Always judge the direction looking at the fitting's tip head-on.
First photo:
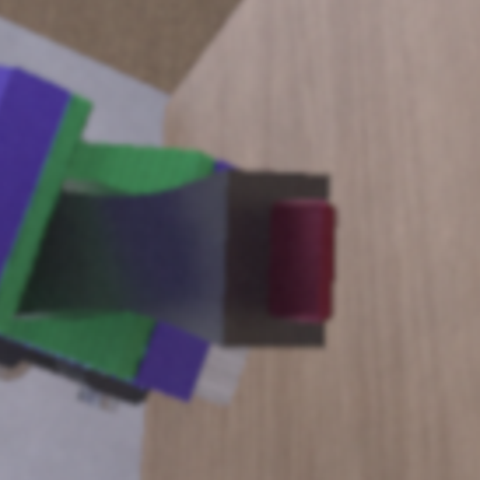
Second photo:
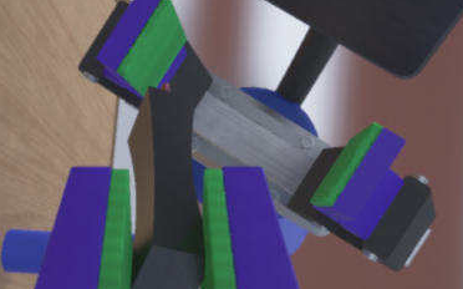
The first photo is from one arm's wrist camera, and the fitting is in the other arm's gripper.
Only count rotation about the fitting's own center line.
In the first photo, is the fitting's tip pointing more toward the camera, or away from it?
toward

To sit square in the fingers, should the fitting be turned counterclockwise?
no

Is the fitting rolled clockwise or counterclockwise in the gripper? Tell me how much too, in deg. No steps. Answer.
19 degrees counterclockwise
